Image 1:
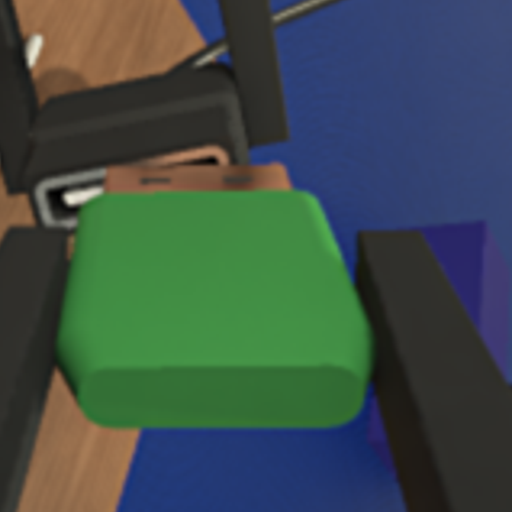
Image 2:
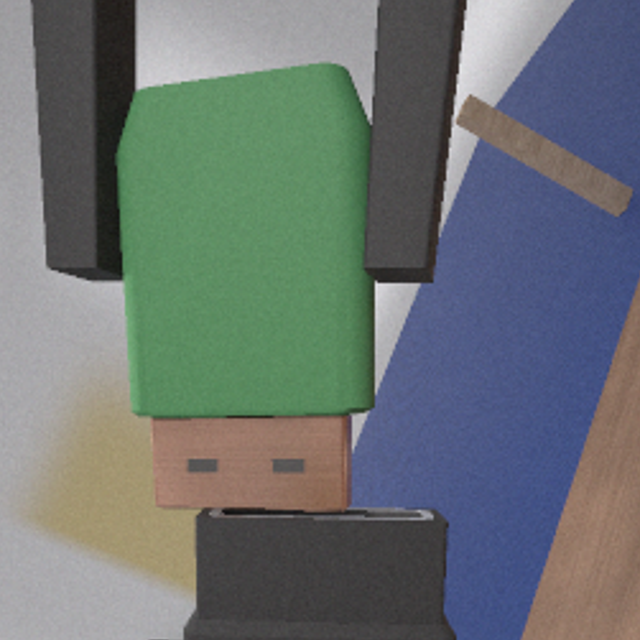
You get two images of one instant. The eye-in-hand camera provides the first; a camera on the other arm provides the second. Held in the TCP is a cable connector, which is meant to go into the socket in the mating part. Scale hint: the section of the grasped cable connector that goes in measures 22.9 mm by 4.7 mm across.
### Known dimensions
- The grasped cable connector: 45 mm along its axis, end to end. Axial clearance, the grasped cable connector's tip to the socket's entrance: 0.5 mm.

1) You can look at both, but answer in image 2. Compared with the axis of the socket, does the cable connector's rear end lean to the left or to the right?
left
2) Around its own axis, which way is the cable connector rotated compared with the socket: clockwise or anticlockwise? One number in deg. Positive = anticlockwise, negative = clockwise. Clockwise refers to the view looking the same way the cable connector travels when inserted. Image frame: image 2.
-12
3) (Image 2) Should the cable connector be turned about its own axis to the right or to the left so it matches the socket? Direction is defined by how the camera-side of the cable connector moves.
right
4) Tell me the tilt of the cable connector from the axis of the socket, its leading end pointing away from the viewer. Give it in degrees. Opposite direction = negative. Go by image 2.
0
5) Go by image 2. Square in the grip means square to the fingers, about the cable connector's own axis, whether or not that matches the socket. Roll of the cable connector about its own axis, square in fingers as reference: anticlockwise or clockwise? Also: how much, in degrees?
0°
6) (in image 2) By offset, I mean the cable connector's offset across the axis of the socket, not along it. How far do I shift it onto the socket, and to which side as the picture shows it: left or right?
8 mm to the right
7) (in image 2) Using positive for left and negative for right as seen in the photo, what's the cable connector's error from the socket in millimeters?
+8 mm
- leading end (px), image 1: [194, 181]
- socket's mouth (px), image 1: [133, 189]
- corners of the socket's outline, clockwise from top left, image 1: [43, 189], [217, 154], [225, 189], [52, 222]
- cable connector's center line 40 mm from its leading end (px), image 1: [216, 363]
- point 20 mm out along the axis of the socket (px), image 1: [124, 263]
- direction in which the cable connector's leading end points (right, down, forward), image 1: [0.02, -0.31, 0.95]
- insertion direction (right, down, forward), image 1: [0.06, -0.32, 0.95]
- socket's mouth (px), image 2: [320, 513]
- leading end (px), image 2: [252, 506]
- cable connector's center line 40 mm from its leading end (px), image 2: [240, 136]
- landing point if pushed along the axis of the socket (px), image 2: [252, 511]
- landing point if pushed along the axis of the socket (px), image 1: [194, 180]
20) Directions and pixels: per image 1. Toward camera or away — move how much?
2 mm away from the camera.
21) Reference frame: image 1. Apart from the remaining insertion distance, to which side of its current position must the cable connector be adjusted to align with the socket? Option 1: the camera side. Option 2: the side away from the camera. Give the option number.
2
